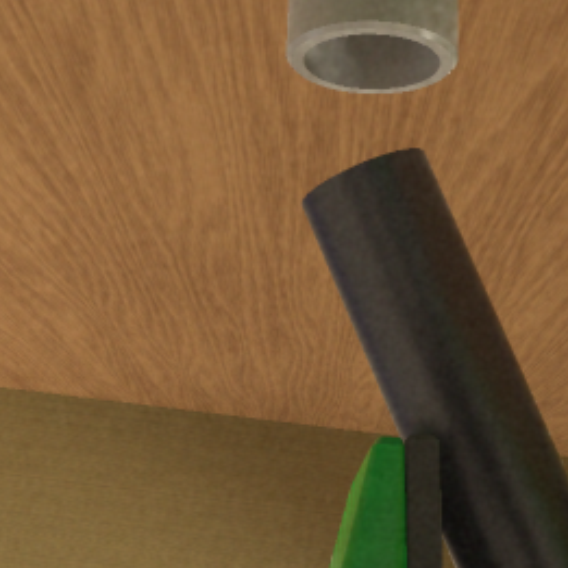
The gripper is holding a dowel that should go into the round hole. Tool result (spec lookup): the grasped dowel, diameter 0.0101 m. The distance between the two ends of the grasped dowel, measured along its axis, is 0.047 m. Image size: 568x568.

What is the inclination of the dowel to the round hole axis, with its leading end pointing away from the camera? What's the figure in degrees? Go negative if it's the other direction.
-4
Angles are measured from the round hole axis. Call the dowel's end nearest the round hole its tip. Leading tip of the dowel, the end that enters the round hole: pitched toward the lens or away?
Toward the lens
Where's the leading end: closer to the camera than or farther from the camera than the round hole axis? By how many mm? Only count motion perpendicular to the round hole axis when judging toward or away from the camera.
1.6 mm farther
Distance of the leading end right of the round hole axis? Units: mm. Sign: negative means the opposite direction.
-0.4
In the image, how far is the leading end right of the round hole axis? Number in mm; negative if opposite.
-0.4
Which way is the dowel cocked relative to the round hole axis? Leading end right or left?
left
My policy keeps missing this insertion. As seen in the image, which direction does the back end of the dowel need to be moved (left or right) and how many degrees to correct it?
Left, 24 degrees
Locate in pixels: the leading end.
[363, 179]
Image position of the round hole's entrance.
[371, 63]
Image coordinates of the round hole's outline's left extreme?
[303, 61]
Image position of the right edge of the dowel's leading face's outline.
[424, 154]
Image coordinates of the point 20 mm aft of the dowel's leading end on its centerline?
[469, 424]
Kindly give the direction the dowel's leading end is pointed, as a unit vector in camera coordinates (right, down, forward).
[-0.39, -0.91, 0.15]
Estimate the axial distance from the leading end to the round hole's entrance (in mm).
8.7
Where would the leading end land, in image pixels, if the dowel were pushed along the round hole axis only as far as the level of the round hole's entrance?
[365, 71]
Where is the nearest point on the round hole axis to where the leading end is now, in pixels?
[369, 172]
